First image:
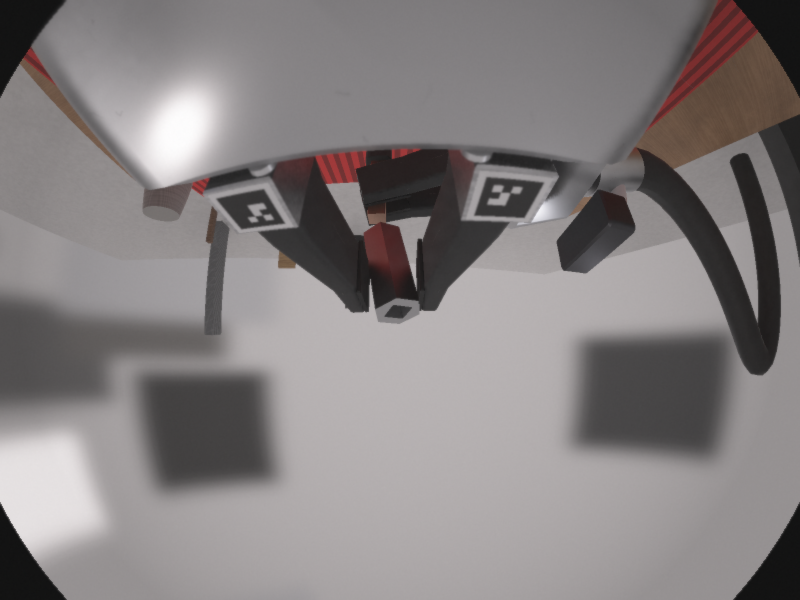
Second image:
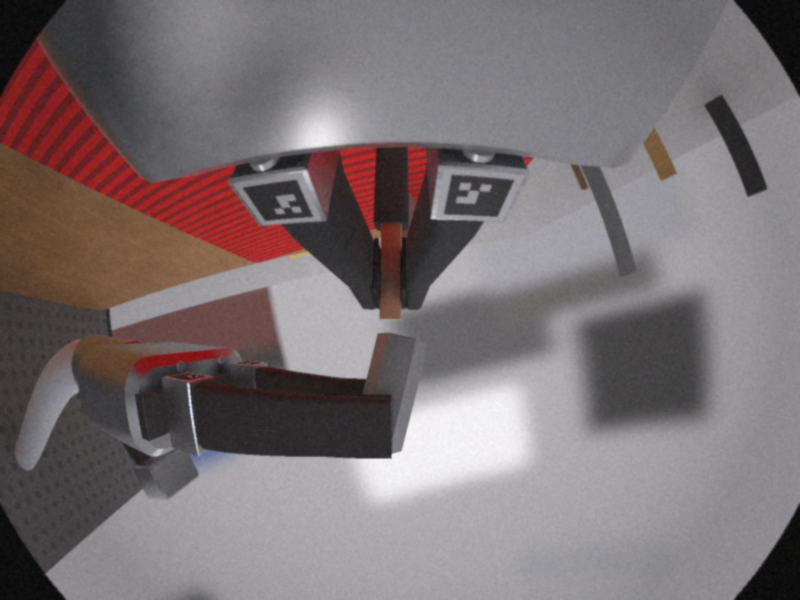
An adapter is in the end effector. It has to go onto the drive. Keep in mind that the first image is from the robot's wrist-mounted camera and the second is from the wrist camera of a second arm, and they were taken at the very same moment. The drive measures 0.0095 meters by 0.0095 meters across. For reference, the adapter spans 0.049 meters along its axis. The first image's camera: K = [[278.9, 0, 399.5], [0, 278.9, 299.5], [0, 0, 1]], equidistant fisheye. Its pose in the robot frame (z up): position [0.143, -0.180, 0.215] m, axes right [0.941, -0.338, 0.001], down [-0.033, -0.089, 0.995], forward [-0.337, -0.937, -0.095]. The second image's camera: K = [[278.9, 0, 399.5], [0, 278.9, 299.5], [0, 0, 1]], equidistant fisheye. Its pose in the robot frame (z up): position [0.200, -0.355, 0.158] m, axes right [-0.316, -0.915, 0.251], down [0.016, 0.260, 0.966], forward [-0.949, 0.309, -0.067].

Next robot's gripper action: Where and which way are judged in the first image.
Tilt the adapter's back end 8 deg left and 14 deg away from the camera, pivoting on its leading end. Twist it 30 deg counterclockwise, as seen from its back end. Shift the adapter 3 mm left and 5 mm toward the camera. Then push it straight on.
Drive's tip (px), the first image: (376, 218)
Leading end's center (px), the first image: (382, 236)
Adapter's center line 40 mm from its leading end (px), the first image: (394, 295)
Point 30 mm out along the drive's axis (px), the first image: (375, 267)
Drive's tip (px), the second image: (390, 319)
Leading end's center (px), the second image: (402, 338)
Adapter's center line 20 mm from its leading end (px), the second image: (392, 382)
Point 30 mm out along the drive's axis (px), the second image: (390, 385)
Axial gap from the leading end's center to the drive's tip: 8 mm
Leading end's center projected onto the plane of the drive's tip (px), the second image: (402, 319)
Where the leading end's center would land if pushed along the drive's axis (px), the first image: (382, 224)

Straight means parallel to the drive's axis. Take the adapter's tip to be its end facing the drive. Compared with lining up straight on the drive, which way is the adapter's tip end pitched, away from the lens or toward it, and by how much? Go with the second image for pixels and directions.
Away from the lens, 10°

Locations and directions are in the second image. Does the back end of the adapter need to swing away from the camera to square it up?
Yes
